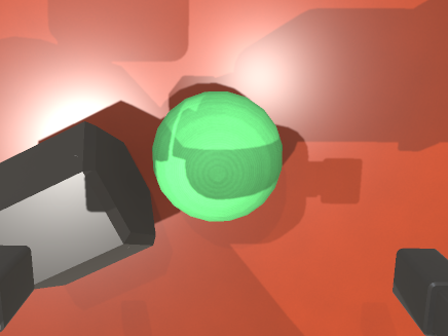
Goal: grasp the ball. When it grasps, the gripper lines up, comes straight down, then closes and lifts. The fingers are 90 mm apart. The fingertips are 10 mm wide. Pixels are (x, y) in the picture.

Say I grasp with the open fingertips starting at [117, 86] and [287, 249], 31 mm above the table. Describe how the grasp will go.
It's held firmly, and lifts cleanly.
